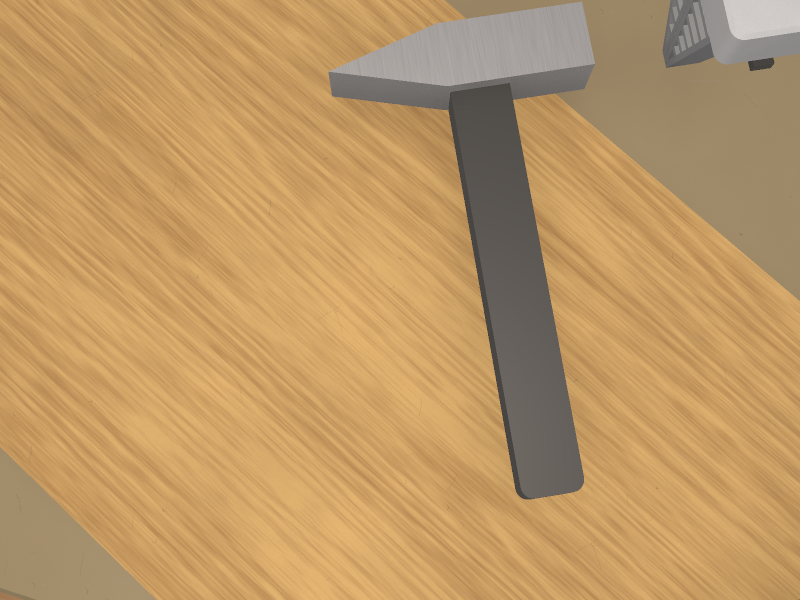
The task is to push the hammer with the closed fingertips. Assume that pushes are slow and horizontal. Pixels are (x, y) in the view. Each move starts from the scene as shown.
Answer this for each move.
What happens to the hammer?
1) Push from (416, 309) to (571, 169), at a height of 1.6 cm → It slides, and turns counterclockwise by about 45° (seen from above).
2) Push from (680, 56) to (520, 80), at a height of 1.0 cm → It slides along with almost no turn.
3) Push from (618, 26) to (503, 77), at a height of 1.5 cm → It slides along with almost no turn.
